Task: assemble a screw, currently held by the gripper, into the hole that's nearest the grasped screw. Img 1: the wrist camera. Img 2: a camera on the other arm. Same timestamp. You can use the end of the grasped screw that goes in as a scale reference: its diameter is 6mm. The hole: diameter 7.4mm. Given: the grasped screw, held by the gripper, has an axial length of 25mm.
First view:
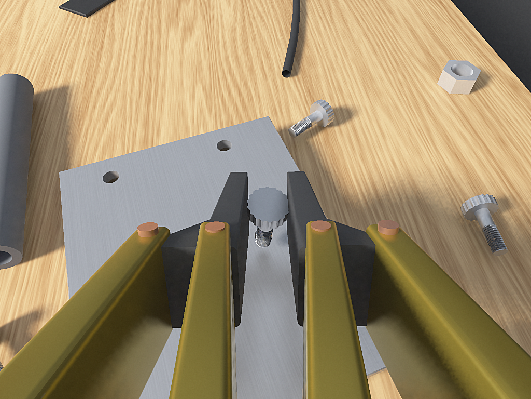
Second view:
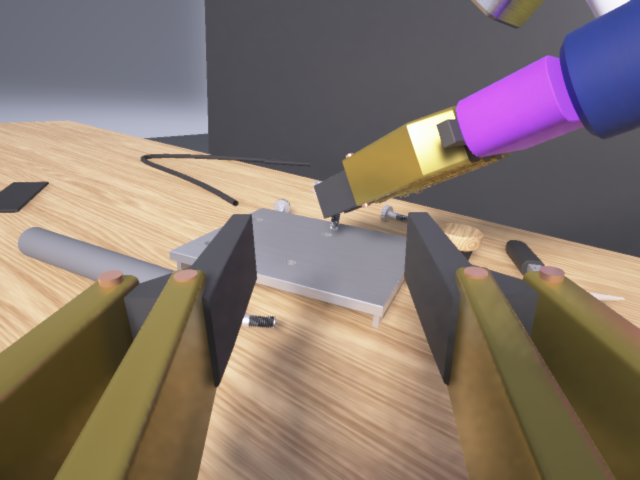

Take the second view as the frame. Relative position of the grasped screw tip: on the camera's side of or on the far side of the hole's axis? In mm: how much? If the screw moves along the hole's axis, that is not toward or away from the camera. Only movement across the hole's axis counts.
camera's side, 4.4 mm
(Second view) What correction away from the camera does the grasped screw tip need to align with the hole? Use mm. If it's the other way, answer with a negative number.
4.4
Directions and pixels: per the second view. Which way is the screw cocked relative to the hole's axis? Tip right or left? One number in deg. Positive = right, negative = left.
-4
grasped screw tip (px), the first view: [262, 241]
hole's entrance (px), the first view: [263, 235]
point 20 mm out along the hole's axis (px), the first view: [262, 207]
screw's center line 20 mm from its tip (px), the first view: [267, 212]
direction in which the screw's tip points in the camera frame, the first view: [-0.08, 0.58, 0.81]
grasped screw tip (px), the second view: [333, 228]
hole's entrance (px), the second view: [326, 234]
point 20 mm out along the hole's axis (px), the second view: [328, 206]
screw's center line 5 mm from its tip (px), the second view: [334, 221]
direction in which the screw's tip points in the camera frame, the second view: [-0.14, 0.94, 0.30]
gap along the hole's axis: 6.5 mm
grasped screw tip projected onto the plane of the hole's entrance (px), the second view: [333, 237]
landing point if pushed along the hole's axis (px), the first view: [263, 249]
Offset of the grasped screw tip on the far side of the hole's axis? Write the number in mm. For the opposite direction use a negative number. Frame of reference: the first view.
-6.5
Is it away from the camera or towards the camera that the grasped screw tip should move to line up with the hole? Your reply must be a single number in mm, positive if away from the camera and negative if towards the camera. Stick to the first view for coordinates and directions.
6.5
